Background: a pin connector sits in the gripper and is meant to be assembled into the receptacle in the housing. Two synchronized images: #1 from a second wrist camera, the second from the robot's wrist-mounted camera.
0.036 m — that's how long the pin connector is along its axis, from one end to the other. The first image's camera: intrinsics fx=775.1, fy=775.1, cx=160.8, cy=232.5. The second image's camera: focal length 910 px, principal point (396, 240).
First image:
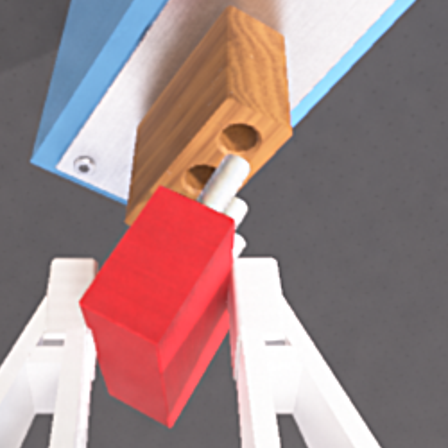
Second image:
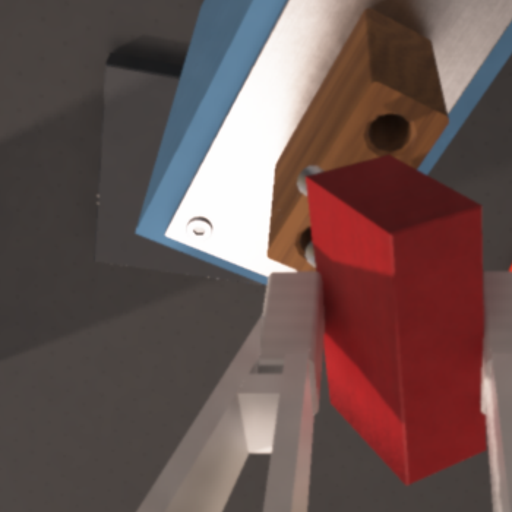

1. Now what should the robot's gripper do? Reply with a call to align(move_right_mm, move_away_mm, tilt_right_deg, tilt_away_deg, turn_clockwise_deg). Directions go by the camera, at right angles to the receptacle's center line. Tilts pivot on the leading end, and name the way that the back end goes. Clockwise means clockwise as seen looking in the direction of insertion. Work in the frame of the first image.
align(-6.0, 4.1, 27, -11, 31)
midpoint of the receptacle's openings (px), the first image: (202, 180)
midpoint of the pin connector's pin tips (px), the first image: (235, 204)
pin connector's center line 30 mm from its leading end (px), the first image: (148, 342)
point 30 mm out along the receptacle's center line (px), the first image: (198, 307)
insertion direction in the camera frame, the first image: [0.06, -0.74, 0.66]
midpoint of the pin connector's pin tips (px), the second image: (319, 251)
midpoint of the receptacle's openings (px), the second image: (353, 191)
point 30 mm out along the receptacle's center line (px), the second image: (358, 310)
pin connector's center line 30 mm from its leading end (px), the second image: (418, 332)
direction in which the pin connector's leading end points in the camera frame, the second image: [-0.51, -0.35, 0.79]
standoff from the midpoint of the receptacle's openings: 10 mm
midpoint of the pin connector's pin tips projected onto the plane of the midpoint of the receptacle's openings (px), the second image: (319, 214)
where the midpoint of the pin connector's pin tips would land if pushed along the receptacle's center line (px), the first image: (235, 165)
